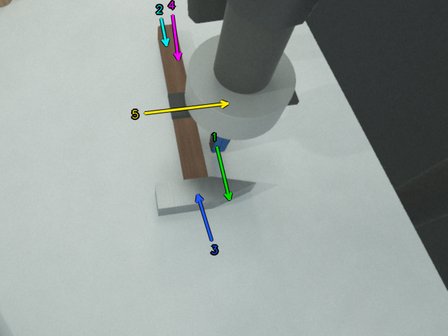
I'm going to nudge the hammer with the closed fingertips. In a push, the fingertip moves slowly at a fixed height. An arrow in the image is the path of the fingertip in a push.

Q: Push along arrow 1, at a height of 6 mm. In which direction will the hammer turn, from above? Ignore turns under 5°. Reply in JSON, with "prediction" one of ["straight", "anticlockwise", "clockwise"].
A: {"prediction": "clockwise"}
